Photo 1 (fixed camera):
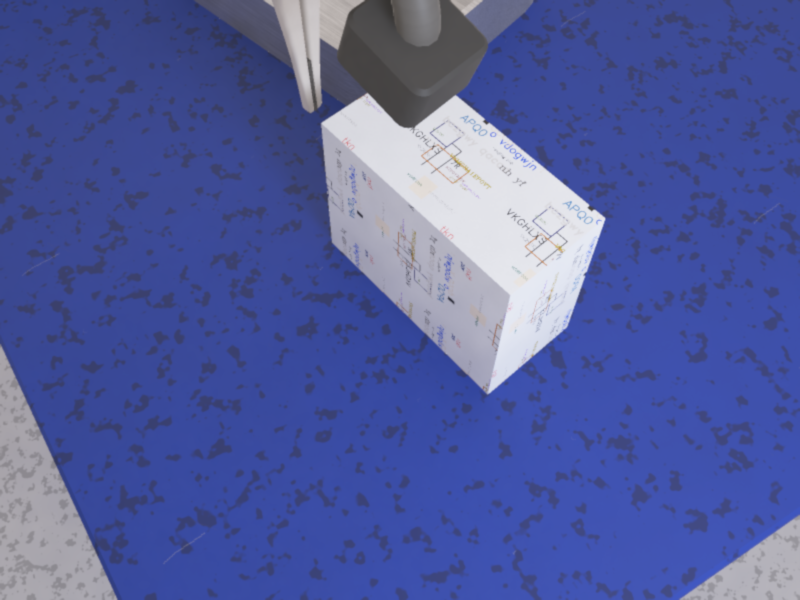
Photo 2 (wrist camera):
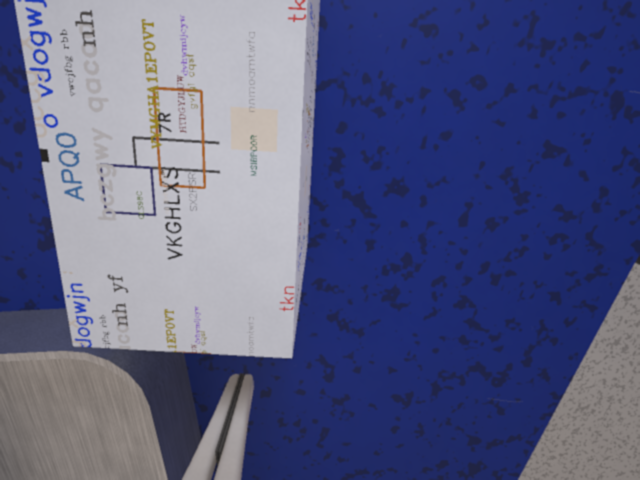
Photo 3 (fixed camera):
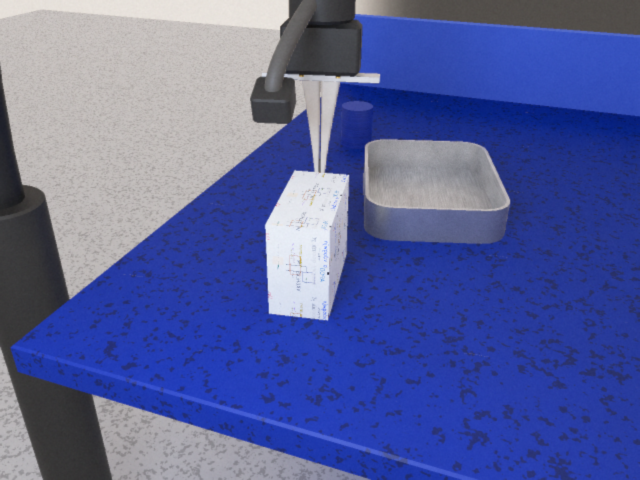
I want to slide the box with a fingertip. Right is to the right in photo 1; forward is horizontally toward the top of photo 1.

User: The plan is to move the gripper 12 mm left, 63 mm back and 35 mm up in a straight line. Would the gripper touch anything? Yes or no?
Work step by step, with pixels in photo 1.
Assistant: Path of the gripper's tip: (312, 107) to (268, 168)
Height above the table: 58 mm to 93 mm
Nothing is in the way.
Answer: No
